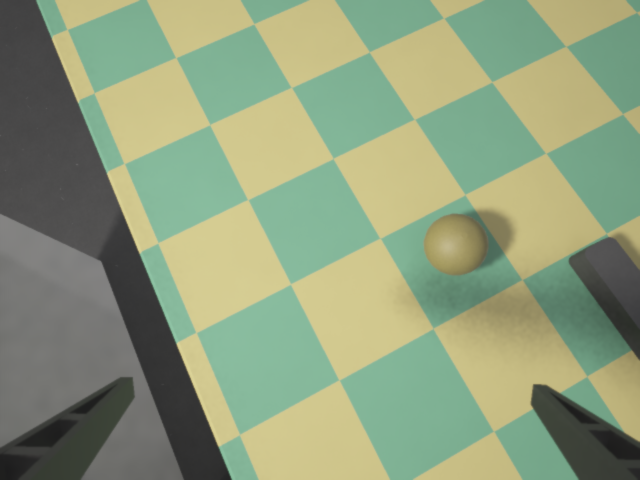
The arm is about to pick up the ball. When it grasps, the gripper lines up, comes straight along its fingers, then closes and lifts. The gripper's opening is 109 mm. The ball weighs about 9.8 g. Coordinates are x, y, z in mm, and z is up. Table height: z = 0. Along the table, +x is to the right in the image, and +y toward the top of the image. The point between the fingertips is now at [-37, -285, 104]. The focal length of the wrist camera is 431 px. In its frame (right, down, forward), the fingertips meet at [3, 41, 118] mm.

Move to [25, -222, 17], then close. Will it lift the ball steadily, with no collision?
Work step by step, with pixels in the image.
Open fingertips: [344, 250] and [561, 252]
Their height above the table: 17 mm
Way in: clear.
The fingers overlap it by 13 mm from their tips.
Width at the pads: 30 mm
Once gripped, the pads press on it about 15° from head-on.
Weight: about 9.8 g
Center of mass: [455, 244]
The pads can hold that.
Answer: Yes.
